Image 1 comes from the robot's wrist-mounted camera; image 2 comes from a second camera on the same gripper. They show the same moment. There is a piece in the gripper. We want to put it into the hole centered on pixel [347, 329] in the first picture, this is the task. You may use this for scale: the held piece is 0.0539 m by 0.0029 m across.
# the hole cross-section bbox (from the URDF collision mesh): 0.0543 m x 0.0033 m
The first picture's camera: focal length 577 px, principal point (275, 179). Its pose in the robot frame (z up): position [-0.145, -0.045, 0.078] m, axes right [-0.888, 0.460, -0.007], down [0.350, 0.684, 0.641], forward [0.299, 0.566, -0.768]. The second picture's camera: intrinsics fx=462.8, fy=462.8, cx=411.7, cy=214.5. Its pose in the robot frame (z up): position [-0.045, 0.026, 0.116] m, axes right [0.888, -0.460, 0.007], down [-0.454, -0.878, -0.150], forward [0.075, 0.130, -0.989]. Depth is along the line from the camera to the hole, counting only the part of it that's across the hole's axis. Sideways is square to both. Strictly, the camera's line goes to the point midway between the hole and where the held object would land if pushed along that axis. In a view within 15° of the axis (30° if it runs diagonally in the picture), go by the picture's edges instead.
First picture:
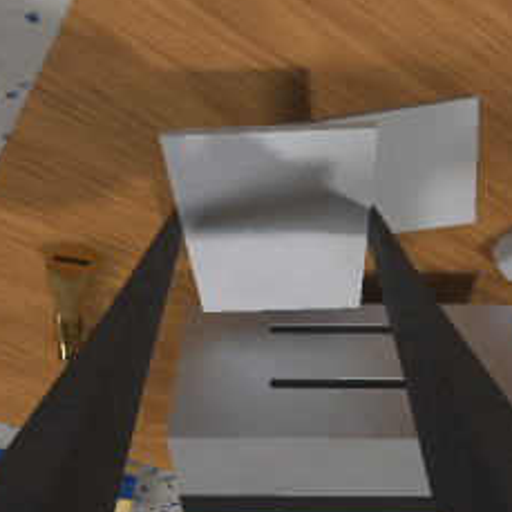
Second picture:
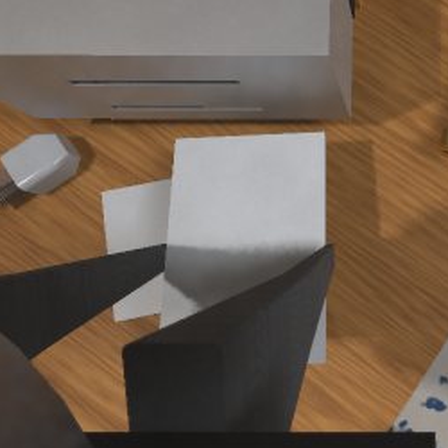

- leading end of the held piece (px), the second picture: (251, 136)
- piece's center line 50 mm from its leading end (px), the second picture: (245, 272)
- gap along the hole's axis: 10 mm
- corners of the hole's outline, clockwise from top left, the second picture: (108, 106), (259, 106), (262, 109), (114, 109)
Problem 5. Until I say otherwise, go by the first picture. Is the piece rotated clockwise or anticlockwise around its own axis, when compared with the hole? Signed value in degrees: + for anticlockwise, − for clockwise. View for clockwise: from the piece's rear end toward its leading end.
0
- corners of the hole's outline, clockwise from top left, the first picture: (270, 325), (422, 325), (424, 333), (270, 332)
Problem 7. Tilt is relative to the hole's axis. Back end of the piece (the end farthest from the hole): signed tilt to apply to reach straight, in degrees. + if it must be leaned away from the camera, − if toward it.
6°
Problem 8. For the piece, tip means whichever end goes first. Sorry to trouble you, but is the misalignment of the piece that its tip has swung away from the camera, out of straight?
Yes
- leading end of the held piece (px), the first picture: (281, 306)
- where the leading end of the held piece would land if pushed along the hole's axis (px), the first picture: (281, 324)
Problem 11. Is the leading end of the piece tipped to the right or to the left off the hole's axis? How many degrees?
right, 2 degrees
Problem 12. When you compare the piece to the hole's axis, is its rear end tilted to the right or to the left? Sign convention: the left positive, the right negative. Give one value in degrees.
2
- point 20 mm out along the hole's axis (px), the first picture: (352, 292)
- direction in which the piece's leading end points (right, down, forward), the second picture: [-0.05, -0.97, 0.25]
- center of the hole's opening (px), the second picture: (186, 108)
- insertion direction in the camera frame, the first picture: [0.00, 0.77, 0.64]
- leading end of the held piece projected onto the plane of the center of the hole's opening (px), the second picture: (252, 110)
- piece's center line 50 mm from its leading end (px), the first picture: (274, 210)
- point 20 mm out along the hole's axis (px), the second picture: (182, 161)
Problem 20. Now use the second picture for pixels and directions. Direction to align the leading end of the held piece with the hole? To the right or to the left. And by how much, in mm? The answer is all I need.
left, 22 mm
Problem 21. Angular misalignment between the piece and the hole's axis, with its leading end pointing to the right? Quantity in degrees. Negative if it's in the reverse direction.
0
